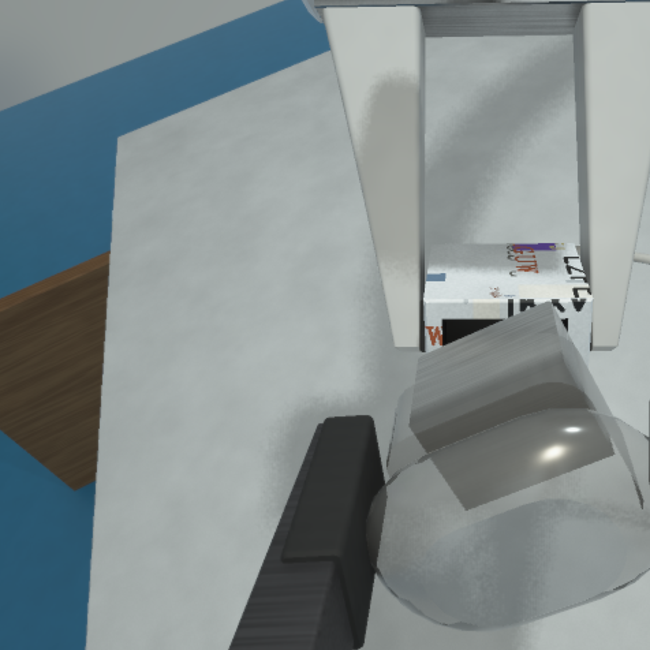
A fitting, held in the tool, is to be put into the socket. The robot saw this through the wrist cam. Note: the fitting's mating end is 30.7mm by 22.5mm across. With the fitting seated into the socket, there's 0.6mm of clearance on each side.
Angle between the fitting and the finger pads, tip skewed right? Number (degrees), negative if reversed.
0.0
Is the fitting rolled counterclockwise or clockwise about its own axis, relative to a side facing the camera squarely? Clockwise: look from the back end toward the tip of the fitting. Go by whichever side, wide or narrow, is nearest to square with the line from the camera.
Counterclockwise
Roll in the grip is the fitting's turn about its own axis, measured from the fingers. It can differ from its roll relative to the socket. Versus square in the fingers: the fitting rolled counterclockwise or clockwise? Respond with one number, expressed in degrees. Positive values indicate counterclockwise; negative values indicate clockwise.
+21.9
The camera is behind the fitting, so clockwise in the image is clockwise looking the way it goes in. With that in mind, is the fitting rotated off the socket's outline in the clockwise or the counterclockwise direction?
It's rotated off in the counterclockwise direction.
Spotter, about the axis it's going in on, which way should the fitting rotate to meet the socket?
Clockwise
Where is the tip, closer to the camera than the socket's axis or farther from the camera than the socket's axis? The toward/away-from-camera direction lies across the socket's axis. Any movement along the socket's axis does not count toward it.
Closer
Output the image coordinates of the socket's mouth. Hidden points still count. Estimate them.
(504, 358)
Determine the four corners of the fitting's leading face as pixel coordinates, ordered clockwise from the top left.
(423, 354), (547, 300), (589, 378), (469, 427)
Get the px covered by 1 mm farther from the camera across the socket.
3.3
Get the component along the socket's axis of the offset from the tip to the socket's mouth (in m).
0.024
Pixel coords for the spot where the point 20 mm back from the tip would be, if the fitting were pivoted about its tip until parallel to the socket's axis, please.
(511, 430)
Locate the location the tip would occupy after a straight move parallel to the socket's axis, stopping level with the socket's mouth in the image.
(502, 308)
